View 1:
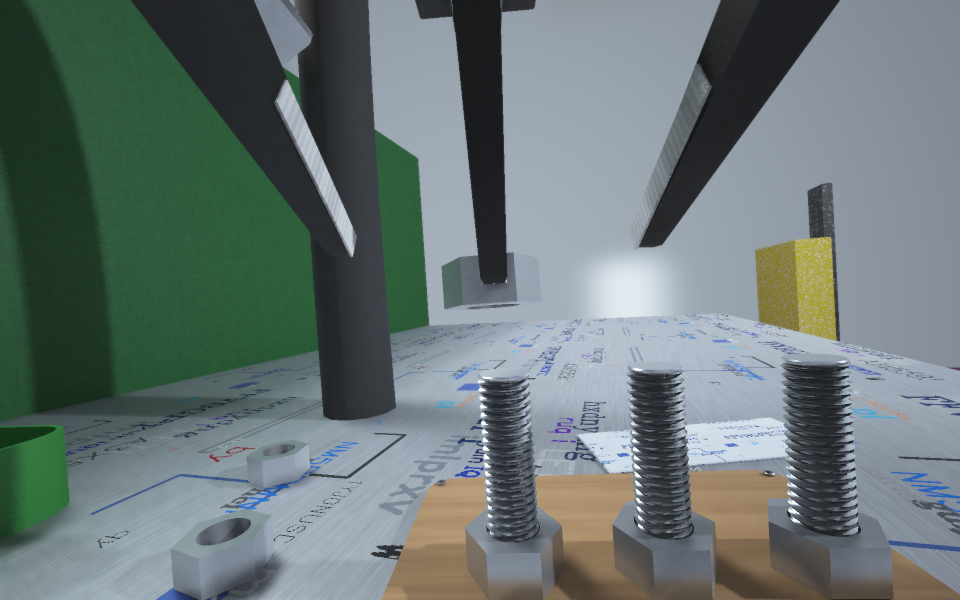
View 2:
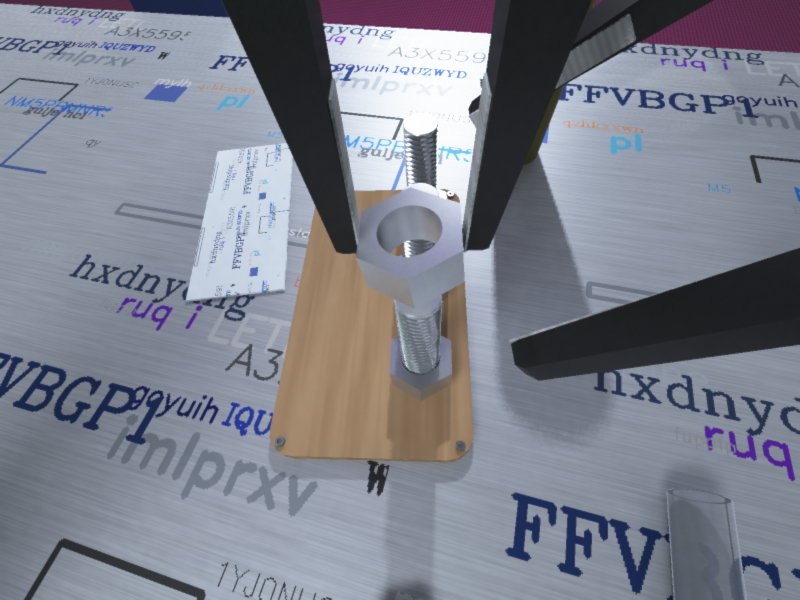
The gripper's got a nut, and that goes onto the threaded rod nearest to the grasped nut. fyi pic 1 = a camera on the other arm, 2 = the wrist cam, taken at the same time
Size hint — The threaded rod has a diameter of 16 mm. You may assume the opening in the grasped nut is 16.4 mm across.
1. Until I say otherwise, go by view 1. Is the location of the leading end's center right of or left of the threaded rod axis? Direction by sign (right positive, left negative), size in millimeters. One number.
-1.9
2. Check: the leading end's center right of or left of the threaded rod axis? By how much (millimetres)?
Left, 1.9 mm
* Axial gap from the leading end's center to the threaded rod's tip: 20.2 mm
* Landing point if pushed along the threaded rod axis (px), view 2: (417, 301)
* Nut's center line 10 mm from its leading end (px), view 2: (411, 239)
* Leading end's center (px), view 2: (415, 262)
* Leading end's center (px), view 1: (492, 306)
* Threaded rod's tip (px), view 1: (503, 372)
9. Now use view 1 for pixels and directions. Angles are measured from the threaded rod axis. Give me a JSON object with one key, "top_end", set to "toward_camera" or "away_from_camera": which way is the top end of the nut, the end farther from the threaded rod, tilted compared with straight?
{"top_end": "away_from_camera"}
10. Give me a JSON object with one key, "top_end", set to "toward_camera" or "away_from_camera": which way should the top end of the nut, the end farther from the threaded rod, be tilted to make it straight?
{"top_end": "toward_camera"}
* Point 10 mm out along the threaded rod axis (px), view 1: (500, 339)
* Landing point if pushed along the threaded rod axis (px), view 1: (496, 372)
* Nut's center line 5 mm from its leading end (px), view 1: (491, 290)
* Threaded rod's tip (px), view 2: (417, 296)
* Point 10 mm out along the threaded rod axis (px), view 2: (416, 278)
